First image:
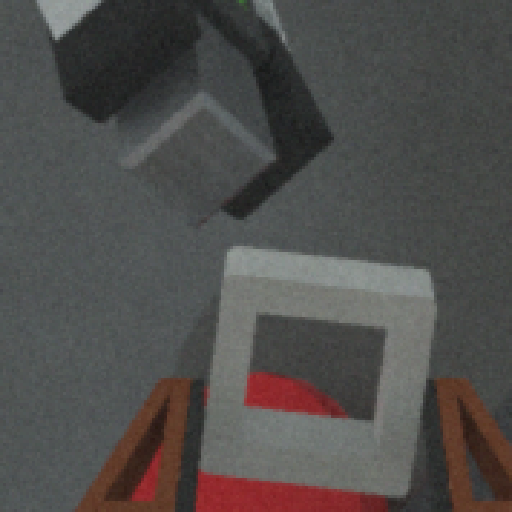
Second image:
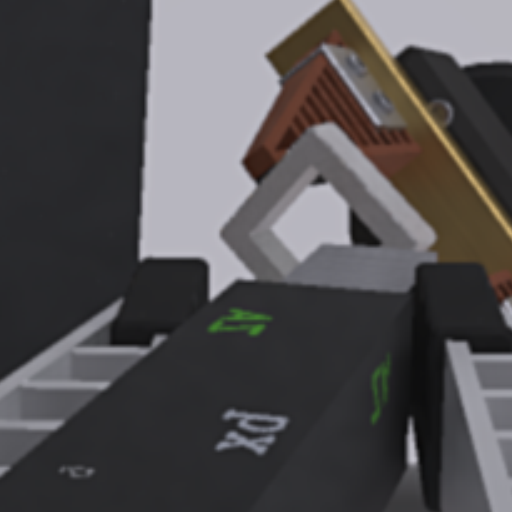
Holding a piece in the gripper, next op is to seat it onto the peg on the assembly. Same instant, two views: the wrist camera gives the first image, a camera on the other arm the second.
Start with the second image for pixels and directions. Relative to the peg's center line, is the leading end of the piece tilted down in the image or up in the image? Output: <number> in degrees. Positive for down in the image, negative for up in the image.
-2
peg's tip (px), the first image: (200, 166)
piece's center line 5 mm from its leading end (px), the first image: (317, 380)
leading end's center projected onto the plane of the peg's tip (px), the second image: (267, 280)
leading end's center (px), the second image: (314, 239)
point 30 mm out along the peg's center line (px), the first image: (229, 338)

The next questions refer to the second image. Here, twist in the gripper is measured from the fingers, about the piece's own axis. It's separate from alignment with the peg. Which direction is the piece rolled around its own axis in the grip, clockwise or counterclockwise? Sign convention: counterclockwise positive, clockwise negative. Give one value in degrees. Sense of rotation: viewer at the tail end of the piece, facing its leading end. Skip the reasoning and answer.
-8
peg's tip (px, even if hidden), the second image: (379, 302)
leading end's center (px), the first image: (316, 352)
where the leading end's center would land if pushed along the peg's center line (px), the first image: (282, 225)

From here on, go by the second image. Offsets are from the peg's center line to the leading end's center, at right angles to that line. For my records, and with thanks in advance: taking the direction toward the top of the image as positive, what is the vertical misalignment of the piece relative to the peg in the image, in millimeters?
+1.6 mm
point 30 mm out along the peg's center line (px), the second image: (426, 244)
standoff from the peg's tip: 22.4 mm

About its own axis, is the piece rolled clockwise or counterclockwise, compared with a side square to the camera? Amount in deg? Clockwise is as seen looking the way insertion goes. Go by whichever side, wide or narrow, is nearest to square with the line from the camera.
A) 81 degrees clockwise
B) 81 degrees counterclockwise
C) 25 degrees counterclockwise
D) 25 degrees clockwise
D

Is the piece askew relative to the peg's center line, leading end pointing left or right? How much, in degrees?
13 degrees left

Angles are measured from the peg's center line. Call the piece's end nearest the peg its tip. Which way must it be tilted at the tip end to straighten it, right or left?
right

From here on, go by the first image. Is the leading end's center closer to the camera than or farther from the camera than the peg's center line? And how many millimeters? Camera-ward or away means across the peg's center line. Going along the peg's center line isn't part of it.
11.0 mm farther

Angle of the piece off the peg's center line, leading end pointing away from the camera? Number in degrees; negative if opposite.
10

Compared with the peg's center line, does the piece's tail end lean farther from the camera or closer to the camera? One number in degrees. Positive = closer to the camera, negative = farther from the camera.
10

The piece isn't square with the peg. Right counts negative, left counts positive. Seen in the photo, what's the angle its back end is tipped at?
8°
